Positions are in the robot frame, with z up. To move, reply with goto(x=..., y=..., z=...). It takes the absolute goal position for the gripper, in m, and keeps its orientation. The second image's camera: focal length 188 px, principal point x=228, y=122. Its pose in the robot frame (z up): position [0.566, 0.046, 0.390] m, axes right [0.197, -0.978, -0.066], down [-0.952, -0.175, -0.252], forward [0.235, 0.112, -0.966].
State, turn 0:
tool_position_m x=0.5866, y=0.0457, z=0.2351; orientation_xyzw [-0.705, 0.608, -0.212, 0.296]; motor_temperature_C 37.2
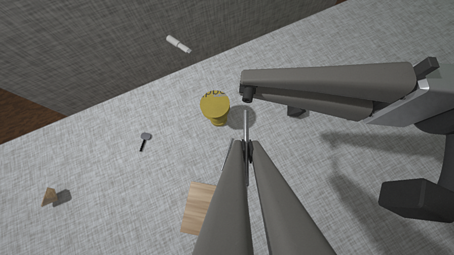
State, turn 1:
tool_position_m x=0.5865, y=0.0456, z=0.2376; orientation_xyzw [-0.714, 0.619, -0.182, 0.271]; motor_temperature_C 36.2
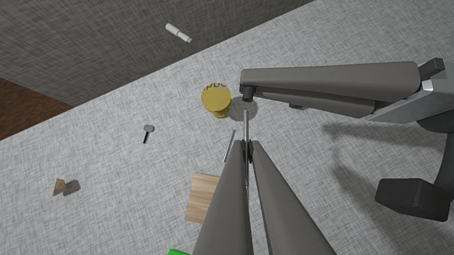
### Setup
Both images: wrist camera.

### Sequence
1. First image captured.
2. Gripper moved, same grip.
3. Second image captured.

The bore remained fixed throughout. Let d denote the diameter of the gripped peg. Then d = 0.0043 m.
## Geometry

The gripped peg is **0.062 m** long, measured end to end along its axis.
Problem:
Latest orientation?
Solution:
[-0.714, 0.619, -0.182, 0.271]
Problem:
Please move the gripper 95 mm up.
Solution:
goto(x=0.5865, y=0.0456, z=0.3326)
